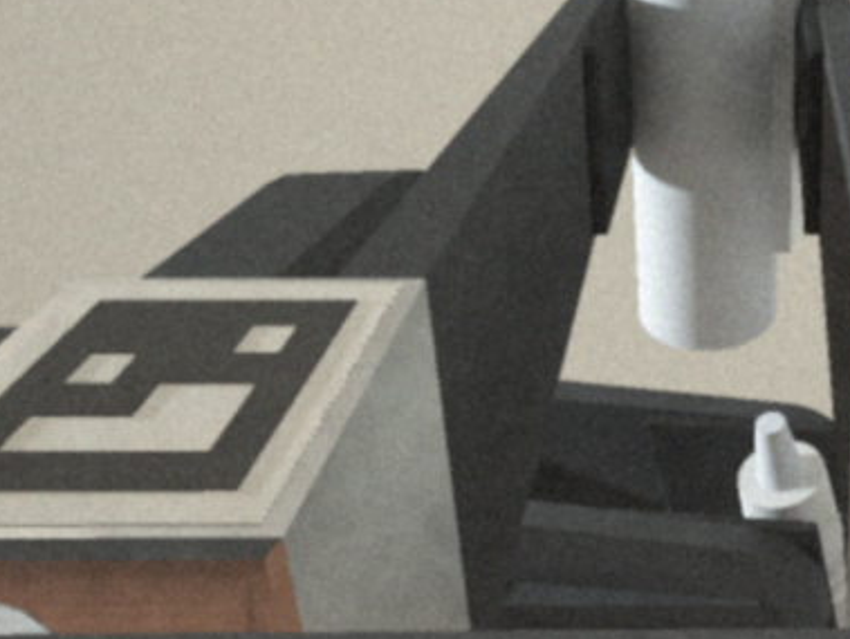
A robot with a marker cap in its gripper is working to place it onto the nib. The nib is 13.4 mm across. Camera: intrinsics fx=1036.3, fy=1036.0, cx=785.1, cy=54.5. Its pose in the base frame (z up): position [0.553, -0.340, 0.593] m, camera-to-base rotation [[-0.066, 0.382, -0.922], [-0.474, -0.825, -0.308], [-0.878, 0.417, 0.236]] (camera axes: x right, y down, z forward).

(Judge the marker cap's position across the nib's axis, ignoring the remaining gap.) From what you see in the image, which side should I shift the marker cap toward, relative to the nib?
The right
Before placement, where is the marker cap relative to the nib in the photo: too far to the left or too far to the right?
It's too far to the left.
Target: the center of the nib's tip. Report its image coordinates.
(769, 422)
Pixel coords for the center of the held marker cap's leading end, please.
(709, 310)
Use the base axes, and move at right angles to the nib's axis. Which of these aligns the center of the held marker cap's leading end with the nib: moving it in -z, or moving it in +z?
-z
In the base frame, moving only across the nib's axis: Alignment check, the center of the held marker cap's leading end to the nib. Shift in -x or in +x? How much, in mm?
+x, 4.0 mm
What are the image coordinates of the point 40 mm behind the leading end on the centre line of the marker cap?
(704, 27)
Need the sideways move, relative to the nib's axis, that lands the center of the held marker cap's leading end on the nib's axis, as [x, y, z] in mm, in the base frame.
[4.0, -1.8, -5.4]
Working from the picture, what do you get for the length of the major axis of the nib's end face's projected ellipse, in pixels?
30 px
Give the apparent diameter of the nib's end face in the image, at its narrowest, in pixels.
20 px
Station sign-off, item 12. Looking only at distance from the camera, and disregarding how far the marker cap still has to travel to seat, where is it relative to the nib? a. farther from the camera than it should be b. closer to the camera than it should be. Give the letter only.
a
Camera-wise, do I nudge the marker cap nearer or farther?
nearer
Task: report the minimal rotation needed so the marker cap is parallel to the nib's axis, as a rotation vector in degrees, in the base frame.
[11, -1, -2]
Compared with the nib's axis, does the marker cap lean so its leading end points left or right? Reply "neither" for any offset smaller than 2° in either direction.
Left
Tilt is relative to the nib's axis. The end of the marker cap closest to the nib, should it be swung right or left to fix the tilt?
It should be swung right.
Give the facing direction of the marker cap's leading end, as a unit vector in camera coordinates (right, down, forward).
[-0.01, 0.94, 0.35]
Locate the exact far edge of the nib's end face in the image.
(767, 413)
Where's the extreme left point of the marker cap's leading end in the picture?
(640, 317)
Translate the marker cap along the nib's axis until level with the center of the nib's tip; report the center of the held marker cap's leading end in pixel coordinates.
(732, 405)
